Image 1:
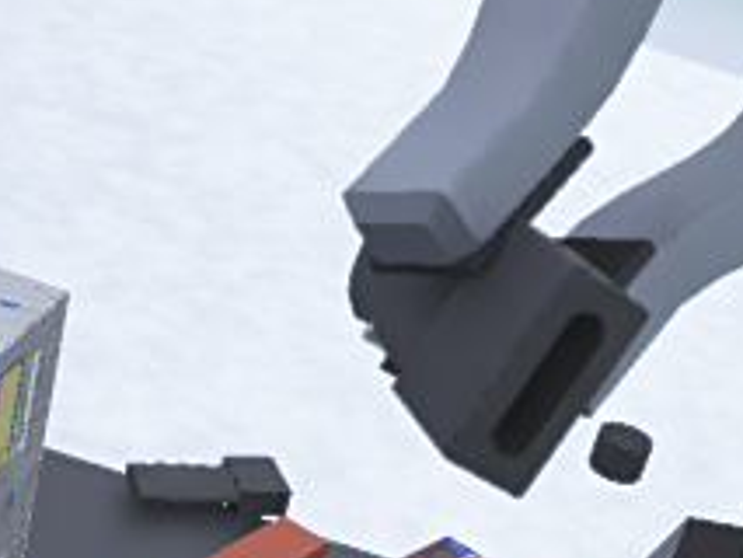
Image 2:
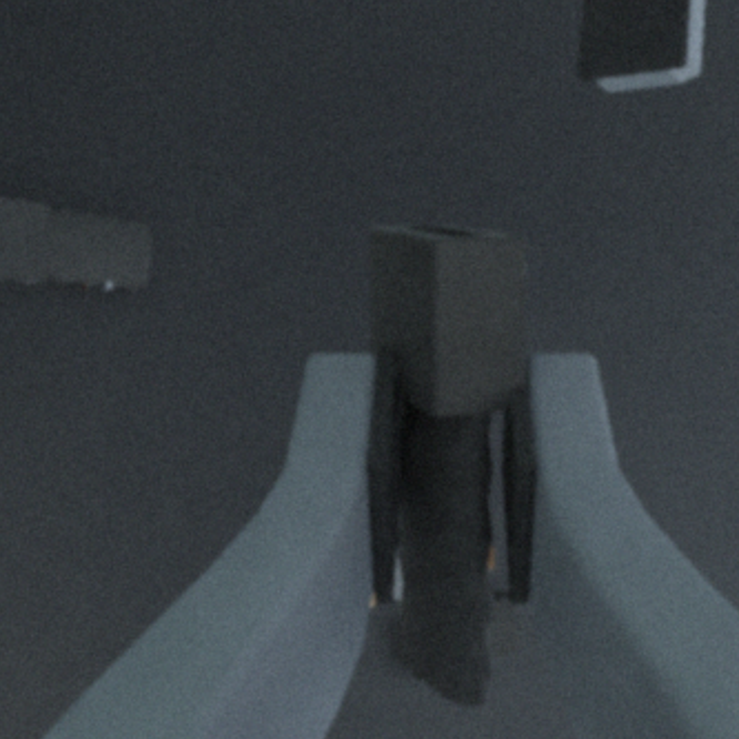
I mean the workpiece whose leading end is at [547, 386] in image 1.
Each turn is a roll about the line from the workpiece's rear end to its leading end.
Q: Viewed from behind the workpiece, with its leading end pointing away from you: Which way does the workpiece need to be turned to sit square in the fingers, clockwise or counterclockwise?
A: Counterclockwise

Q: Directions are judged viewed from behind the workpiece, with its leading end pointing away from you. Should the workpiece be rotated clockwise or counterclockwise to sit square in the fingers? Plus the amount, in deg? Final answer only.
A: 21° counterclockwise
